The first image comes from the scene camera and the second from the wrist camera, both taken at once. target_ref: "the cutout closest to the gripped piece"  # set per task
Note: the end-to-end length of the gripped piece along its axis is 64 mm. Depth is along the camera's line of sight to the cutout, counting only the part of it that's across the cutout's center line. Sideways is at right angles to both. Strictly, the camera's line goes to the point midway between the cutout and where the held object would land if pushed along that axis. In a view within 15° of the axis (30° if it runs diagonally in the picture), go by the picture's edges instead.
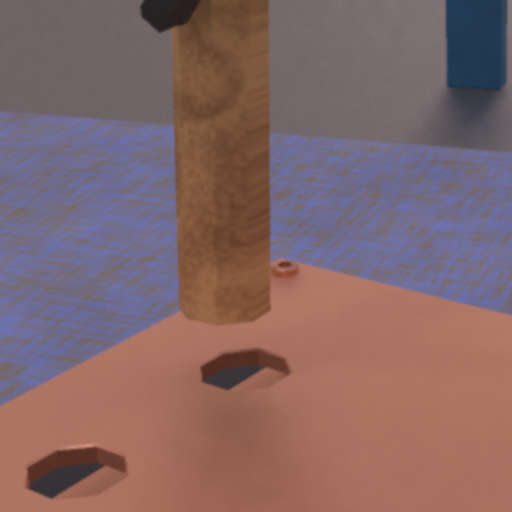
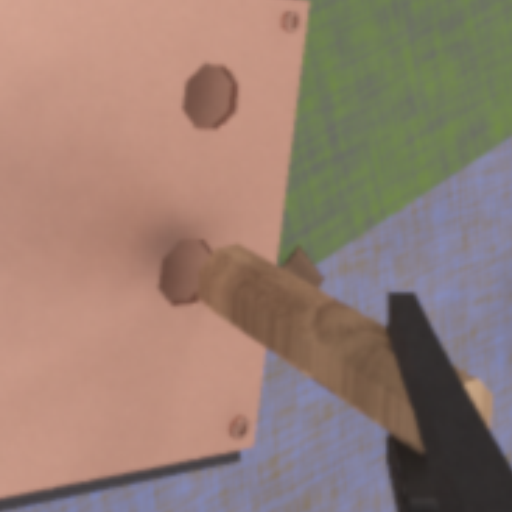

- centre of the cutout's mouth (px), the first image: [244, 368]
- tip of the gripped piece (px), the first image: [224, 308]
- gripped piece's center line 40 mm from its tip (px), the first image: [220, 54]
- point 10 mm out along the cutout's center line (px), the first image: [241, 311]
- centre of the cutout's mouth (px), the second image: [188, 272]
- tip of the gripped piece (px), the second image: [225, 277]
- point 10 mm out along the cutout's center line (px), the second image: [215, 286]
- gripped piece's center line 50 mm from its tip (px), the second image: [397, 384]
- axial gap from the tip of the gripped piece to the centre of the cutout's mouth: 10.7 mm
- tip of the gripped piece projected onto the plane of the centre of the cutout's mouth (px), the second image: [196, 263]
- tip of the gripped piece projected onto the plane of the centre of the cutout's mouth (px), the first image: [228, 370]
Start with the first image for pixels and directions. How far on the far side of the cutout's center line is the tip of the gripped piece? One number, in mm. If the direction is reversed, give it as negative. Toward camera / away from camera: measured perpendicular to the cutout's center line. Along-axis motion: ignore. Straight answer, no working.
-0.2
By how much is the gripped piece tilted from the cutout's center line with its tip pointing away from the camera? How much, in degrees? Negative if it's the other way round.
-3
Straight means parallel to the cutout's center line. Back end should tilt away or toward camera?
toward
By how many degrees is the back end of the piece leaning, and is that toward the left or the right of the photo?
2°, toward the right.
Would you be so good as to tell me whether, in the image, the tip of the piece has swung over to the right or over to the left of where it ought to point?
It has swung 2° over to the left.
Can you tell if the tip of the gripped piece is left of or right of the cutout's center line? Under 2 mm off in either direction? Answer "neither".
left
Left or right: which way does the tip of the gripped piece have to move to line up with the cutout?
right
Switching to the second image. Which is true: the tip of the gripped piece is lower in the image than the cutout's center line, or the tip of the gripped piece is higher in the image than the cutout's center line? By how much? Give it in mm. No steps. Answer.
higher, 2.4 mm
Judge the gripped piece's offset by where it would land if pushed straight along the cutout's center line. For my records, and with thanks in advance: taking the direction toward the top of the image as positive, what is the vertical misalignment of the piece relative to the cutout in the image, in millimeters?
+2.4 mm
